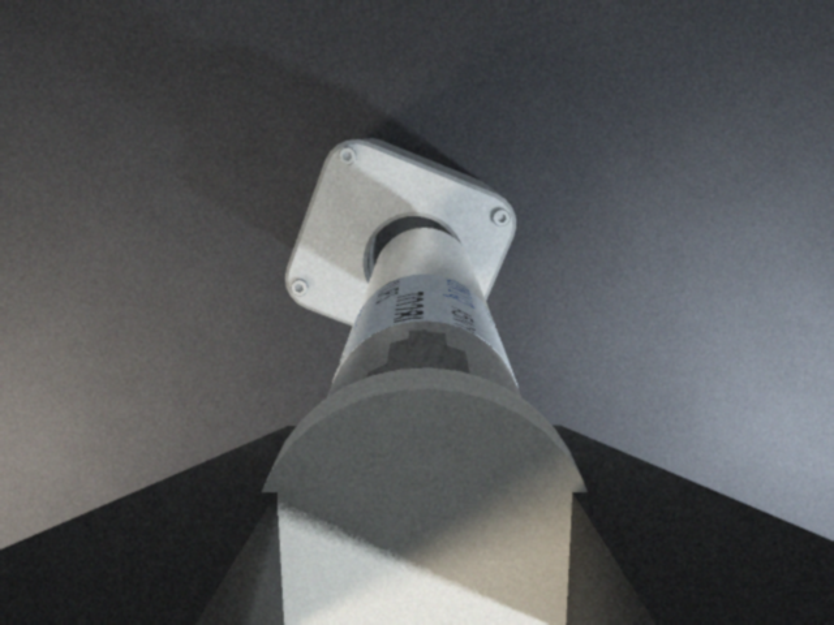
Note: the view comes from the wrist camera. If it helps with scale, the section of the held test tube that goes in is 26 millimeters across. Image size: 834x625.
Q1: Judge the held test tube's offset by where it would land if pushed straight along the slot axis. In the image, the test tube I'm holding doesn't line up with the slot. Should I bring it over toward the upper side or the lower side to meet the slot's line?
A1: upper

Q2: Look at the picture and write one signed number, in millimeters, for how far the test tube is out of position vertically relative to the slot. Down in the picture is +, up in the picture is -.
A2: +0.9 mm
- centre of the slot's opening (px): (414, 263)
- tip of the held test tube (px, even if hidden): (423, 276)
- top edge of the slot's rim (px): (414, 216)
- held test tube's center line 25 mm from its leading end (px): (423, 296)
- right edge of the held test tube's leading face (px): (468, 277)
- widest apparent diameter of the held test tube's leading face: 89 px
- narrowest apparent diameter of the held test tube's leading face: 87 px
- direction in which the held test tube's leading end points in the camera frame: [0.01, -0.24, 0.97]

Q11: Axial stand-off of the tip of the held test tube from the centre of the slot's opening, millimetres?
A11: Unclear from nearly end-on: probably 0 to 23 mm. A side view would settle it.
